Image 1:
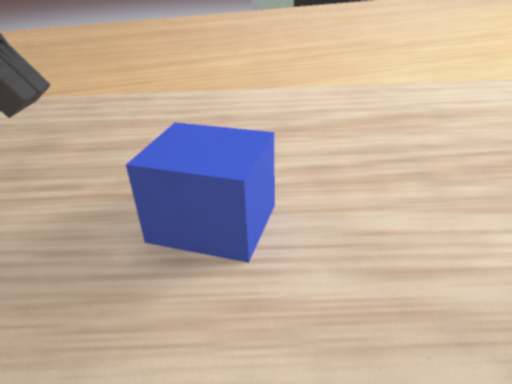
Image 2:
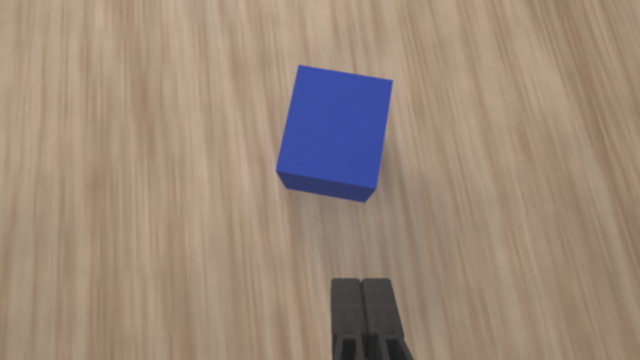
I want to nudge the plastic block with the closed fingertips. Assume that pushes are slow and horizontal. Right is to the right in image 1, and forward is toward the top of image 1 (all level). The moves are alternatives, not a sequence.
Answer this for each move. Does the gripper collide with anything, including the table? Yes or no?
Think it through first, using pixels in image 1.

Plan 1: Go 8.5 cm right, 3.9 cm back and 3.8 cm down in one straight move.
Path of the gripper's tip: (30, 101) to (239, 228)
Height above the table: 6.5 cm to 2.7 cm
After 5.2 cm, a finger hits the plastic block at (129, 164).
Answer: Yes

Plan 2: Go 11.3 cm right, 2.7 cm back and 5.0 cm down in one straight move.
Path of the gripper's tip: (30, 101) to (306, 230)
Height above the table: 6.5 cm to 1.5 cm
After 4.9 cm, a finger hits the plastic block at (125, 164).
Answer: Yes

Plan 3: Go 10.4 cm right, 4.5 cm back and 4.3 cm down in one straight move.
Path of the gripper's tip: (30, 101) to (287, 248)
Height above the table: 6.5 cm to 2.2 cm
After 5.4 cm, a finger hits the plastic block at (132, 165).
Answer: Yes
